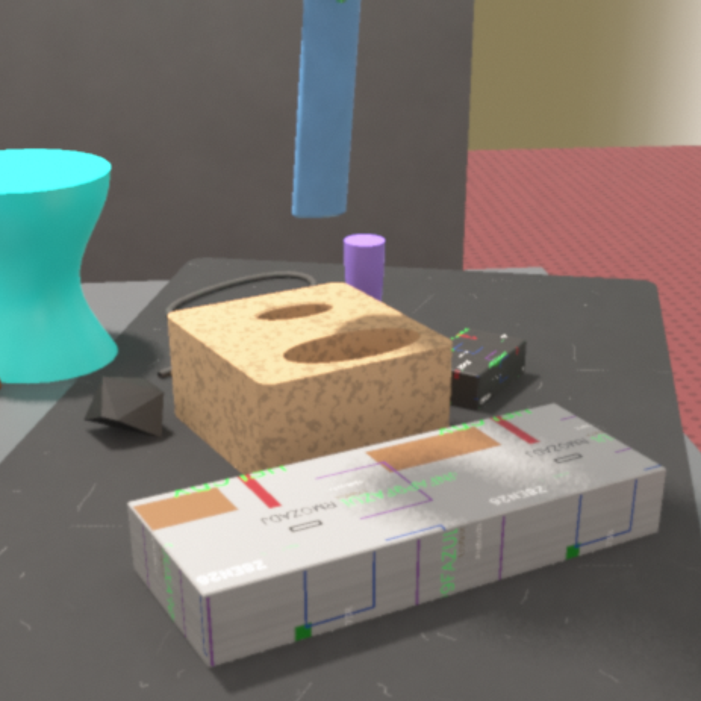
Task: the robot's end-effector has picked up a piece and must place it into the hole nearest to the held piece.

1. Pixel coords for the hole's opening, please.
(295, 310)
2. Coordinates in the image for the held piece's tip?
(319, 214)
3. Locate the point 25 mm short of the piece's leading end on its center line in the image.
(322, 156)
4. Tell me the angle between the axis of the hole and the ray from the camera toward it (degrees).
71
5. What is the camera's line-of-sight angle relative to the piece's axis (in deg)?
82
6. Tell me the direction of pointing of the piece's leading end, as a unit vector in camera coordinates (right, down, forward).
[-0.08, 0.92, 0.37]
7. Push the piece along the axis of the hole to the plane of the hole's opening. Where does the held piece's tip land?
(320, 316)
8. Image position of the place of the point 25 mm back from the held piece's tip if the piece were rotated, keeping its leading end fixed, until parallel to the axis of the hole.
(318, 157)
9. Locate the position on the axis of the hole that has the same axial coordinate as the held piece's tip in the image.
(292, 209)
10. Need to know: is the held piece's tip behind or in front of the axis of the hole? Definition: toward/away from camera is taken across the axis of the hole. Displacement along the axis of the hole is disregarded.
in front
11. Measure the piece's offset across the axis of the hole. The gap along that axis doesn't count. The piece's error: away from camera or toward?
Toward the camera.
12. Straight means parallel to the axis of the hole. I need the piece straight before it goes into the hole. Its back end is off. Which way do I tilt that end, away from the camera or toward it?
Toward the camera.
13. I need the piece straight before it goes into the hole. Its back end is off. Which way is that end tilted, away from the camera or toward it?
Away from the camera.
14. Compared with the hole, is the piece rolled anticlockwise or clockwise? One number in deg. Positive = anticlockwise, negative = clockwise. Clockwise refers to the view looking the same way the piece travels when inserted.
+23
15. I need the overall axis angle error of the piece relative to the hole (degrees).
8
